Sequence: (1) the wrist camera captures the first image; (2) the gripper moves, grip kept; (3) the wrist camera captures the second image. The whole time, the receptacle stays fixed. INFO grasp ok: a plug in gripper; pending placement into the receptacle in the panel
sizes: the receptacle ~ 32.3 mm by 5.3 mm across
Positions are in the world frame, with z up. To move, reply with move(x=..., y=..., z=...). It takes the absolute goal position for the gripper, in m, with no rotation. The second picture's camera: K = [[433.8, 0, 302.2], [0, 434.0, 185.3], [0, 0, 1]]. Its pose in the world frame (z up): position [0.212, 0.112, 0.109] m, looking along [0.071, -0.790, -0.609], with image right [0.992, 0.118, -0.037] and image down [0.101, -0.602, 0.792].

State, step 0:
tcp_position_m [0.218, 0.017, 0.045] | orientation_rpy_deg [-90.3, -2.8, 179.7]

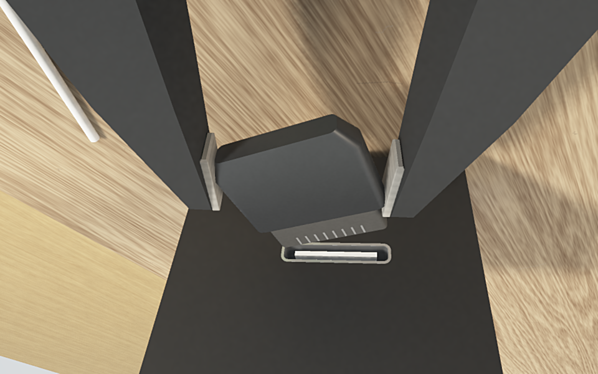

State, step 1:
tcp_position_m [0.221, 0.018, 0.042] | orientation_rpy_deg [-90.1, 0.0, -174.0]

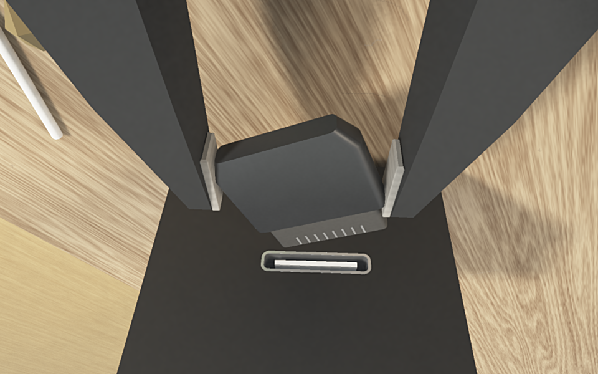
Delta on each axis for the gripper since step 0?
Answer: [0.003, 0.001, -0.003]
